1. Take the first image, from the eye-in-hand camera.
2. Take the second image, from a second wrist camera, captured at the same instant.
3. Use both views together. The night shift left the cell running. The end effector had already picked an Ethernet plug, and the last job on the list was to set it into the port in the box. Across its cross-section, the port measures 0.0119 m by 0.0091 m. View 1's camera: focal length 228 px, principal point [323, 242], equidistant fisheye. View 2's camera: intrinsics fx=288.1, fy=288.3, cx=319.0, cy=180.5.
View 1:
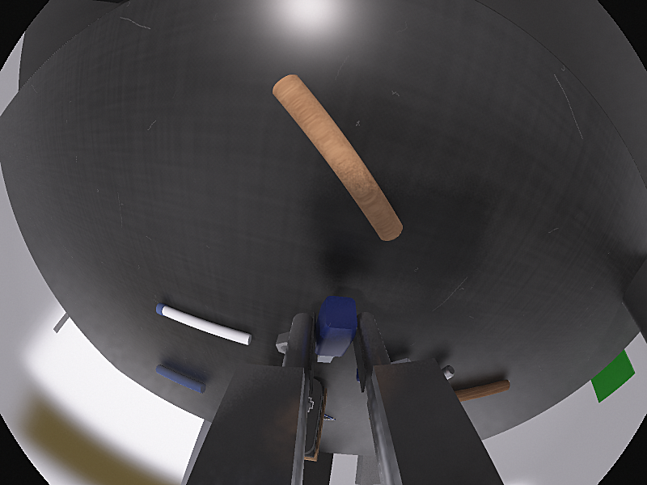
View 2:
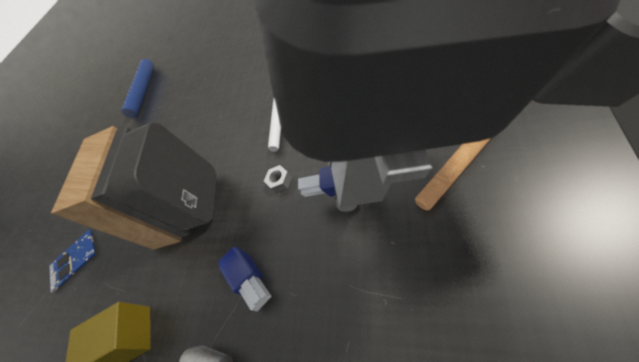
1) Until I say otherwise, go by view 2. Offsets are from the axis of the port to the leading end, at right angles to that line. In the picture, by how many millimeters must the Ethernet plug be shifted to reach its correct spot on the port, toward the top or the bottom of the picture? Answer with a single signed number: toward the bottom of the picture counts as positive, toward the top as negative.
-15.4 mm
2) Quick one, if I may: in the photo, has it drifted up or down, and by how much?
Down, 15.4 mm
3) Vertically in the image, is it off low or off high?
Low
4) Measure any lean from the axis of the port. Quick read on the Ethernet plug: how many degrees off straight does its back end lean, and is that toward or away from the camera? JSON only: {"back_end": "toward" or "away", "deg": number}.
{"back_end": "toward", "deg": 10}
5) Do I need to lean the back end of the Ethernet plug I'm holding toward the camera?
No.
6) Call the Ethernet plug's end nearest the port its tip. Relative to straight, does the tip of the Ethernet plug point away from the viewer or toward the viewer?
away
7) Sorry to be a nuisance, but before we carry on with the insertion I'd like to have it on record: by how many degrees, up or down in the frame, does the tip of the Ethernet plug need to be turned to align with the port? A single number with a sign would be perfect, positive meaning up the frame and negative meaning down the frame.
-6°
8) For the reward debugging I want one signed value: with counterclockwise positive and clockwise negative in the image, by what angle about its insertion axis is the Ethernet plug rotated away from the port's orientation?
8°
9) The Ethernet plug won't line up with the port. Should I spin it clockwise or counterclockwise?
Spin it 8° clockwise.
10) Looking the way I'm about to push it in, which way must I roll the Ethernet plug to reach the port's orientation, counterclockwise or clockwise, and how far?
Clockwise, 8°.
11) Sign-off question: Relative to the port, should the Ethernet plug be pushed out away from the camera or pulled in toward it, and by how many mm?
Out away from the camera, 2.8 mm
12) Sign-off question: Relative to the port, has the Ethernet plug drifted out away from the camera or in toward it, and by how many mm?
In toward the camera, 2.8 mm
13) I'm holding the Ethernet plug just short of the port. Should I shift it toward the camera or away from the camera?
I should shift it away from the camera.
